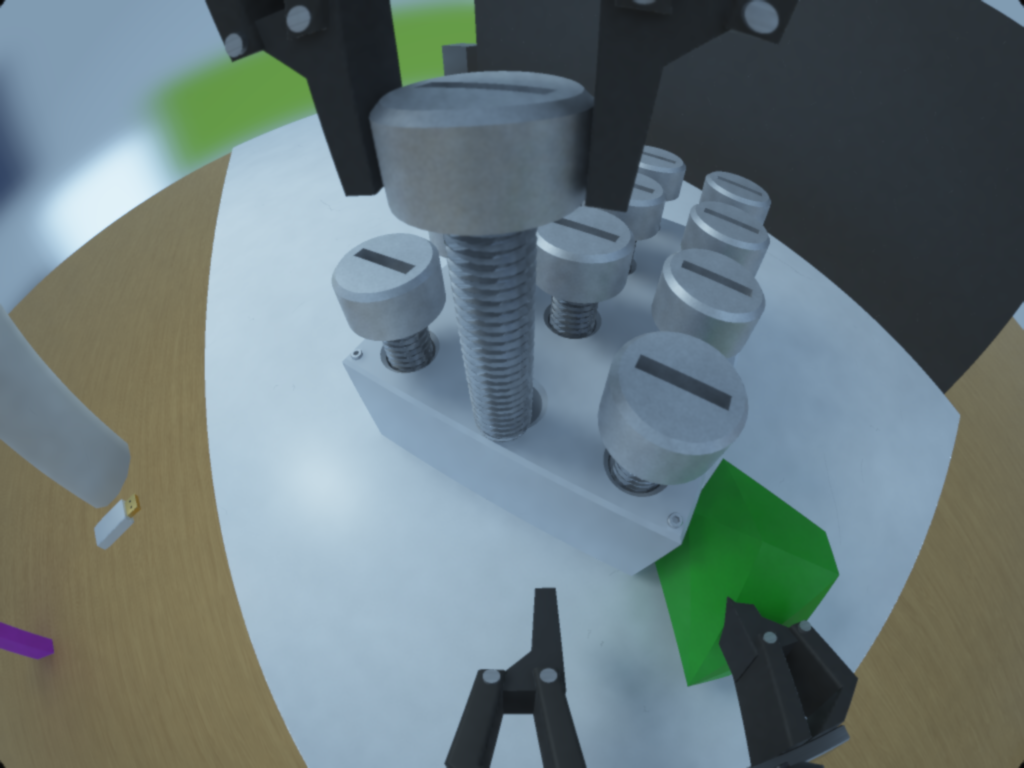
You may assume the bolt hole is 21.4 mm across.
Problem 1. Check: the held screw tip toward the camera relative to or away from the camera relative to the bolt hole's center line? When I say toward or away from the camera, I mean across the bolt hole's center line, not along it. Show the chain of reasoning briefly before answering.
Tip at (503, 418), bolt hole at (513, 400)
Gap along the axis ≈ 1.1 mm
Pushed straight in, it lands at (503, 419)
Its miss has a component of 18.9 px toward the camera
Scale that way ≈ 2.36 px/mm
Offset = 18.9 / 2.36 = 8.0 mm
So: Toward
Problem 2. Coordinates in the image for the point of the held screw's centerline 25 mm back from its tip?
(499, 374)
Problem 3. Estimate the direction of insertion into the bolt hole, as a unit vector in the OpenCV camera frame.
[0.02, 0.59, 0.80]
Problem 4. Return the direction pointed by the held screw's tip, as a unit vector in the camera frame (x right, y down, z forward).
[0.02, 0.59, 0.81]
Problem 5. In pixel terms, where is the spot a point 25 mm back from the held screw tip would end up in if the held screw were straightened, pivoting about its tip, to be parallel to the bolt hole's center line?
(500, 374)
